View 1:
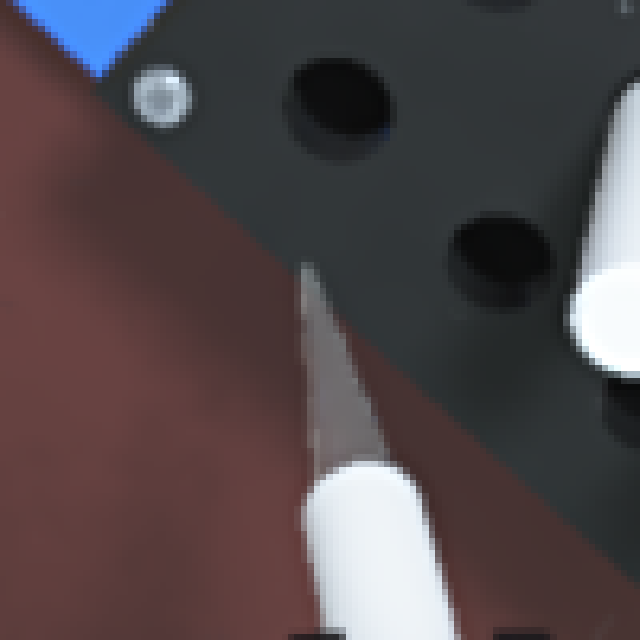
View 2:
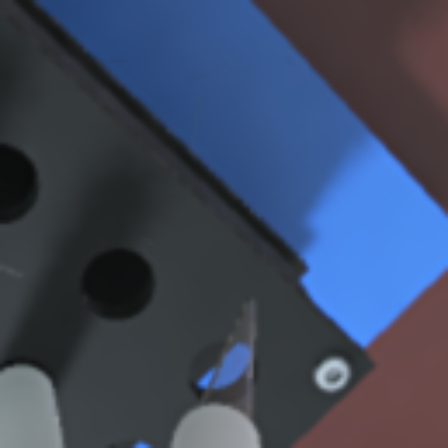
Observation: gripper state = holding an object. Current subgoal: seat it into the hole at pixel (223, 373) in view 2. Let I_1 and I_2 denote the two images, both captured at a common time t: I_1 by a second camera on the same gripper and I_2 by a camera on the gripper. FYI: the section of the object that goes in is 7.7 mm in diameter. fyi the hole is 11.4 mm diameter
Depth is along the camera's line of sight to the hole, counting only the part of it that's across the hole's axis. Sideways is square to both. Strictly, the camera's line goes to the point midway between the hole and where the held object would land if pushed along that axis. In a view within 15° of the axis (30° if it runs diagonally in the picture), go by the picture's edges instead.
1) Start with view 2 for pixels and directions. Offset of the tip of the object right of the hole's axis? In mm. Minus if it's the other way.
8.5
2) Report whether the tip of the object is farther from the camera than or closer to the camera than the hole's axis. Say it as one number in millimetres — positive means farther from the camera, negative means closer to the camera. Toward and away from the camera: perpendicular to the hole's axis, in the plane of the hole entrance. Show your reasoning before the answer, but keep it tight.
View 2: tip at (250, 303), hole at (223, 373)
View 1: tip at (306, 270), hole at (338, 110)
Let g be the gap along the axis, d the offset away from view 2's camera, and s the offset to the right in view 2
s ≈ 8.5 mm
In view 2 it looks -7.6 mm out along the axis: 0.49 g + 0.87 d - 0.04 s = -7.6
In view 1 it looks 15.8 mm out along the axis: 0.45 g - 0.58 d + 0.68 s = 15.8
Solving: g = 6.7 mm, d = -12.1 mm
Answer: -12.1
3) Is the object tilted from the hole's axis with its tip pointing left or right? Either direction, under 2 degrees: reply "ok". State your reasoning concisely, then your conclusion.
Tip at (250, 303)
30 mm back along its center line: (228, 394)
If it were straight, that would be at (301, 397)
The difference has a component of 64.2 px left
At about 7.86 px/mm, that's 64.2 / 7.86 = 8.2 mm
Its rear end leans asin(8.2 / 30) = 16° that way, so its tip points right
Answer: right
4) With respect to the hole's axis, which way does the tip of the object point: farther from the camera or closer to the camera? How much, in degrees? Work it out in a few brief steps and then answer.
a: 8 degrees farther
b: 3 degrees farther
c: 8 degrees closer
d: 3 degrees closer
Tip at (250, 303)
30 mm back along its center line: (228, 394)
If it were straight, that would be at (301, 397)
The difference has a component of 29.8 px closer to the camera
At about 6.75 px/mm, that's 29.8 / 6.75 = 4.4 mm
Its rear end leans asin(4.4 / 30) = 8° that way, so its tip points farther from the camera
Answer: a
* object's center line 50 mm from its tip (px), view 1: (373, 562)
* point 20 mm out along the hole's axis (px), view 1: (297, 201)
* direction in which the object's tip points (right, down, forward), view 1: [-0.12, -0.62, 0.78]
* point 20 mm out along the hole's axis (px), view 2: (250, 435)
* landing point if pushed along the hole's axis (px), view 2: (241, 286)
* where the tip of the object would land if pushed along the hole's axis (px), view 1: (319, 240)
